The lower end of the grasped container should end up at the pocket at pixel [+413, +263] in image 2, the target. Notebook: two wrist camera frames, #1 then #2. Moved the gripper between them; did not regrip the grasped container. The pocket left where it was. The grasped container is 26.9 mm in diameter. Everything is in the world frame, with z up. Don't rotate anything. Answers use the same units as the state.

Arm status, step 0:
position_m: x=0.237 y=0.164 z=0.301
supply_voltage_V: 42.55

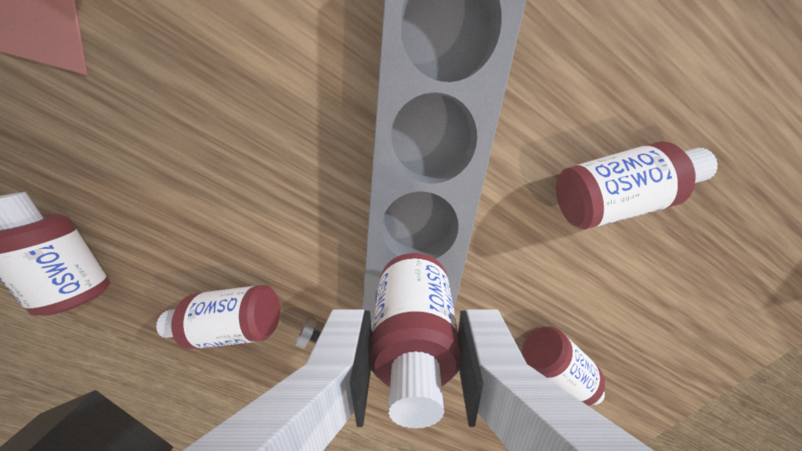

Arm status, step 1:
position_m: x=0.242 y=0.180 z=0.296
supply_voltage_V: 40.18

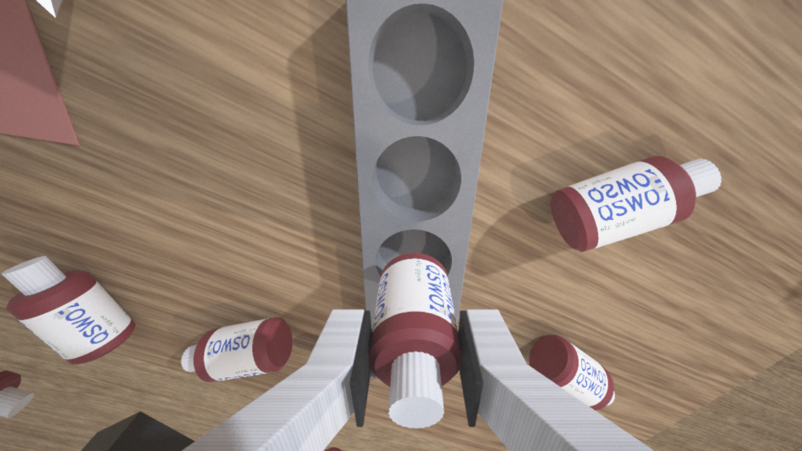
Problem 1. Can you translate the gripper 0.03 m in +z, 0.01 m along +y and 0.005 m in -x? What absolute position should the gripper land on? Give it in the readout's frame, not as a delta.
x=0.237 y=0.190 z=0.326
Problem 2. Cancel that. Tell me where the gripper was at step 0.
x=0.237 y=0.164 z=0.301
